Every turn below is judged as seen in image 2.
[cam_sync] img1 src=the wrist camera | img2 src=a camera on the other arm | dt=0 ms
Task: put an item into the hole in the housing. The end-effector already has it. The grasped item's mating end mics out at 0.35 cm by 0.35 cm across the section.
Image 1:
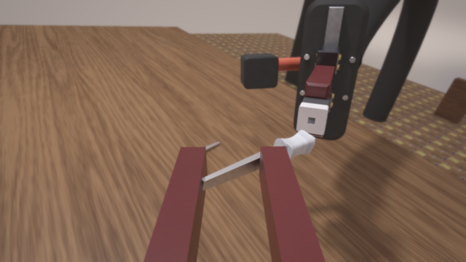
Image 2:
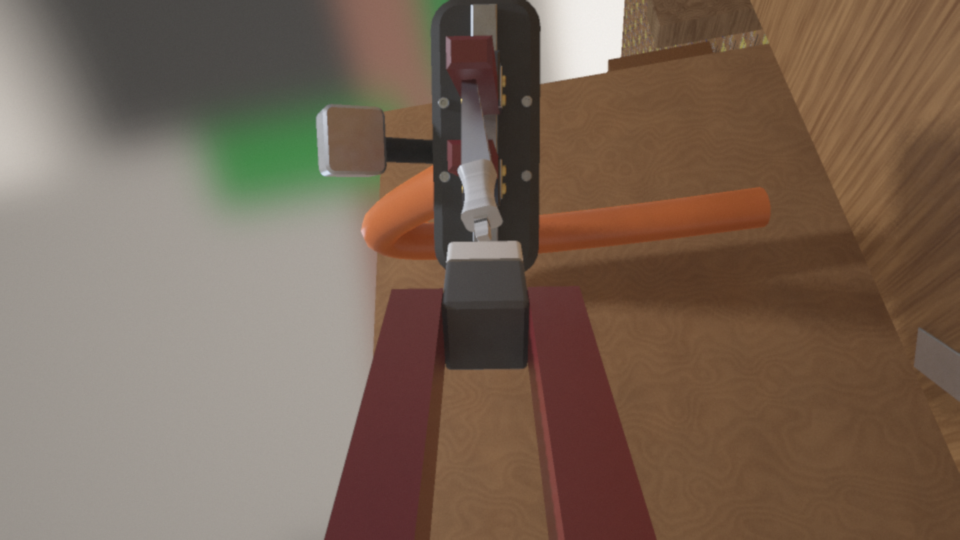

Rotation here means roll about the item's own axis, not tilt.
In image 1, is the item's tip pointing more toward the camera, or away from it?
Away

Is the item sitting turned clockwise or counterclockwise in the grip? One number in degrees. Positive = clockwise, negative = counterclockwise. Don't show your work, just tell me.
-20.6
